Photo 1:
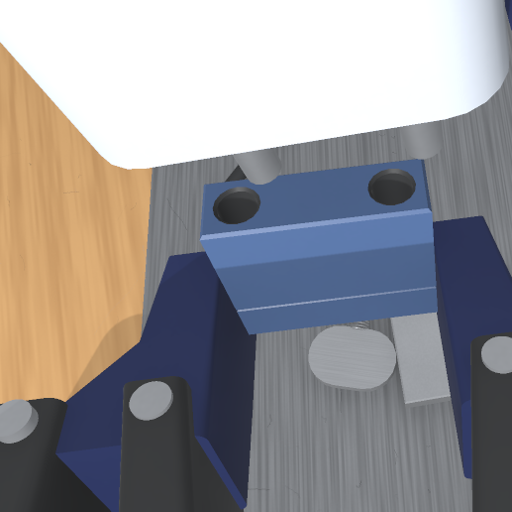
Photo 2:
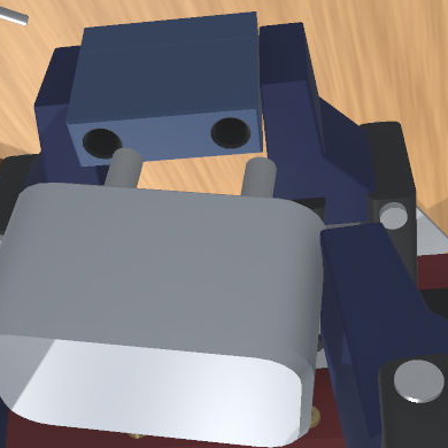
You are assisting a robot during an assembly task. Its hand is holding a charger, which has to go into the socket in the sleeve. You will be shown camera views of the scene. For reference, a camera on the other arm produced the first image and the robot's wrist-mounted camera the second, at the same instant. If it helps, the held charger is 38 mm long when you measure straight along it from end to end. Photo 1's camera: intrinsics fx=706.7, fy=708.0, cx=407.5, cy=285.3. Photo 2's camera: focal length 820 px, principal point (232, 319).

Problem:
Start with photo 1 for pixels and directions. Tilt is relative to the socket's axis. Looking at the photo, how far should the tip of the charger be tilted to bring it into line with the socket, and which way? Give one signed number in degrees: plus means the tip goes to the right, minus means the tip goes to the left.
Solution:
-8°
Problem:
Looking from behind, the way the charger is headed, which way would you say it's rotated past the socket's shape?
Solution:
Clockwise.
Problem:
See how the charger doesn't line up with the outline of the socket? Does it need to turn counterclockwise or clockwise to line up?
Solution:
counterclockwise
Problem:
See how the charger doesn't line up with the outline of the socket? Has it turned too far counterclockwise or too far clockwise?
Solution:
clockwise
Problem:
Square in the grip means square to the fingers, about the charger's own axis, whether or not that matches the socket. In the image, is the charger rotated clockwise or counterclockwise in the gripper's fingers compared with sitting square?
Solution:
clockwise
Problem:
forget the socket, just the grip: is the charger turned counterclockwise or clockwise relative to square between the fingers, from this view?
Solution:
clockwise
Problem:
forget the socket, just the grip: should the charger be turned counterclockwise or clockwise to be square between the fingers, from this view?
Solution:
counterclockwise
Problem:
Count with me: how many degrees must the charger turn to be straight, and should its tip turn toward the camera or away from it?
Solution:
2 degrees, toward the camera.
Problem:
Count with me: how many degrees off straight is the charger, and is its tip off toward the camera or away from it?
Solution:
2 degrees, away from the camera.
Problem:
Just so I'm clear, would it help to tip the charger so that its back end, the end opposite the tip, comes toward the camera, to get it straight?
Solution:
No
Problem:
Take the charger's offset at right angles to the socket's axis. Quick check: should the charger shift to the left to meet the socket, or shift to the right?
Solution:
It should shift to the left.
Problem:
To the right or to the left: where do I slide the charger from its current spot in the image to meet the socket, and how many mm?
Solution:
To the left, 4 mm
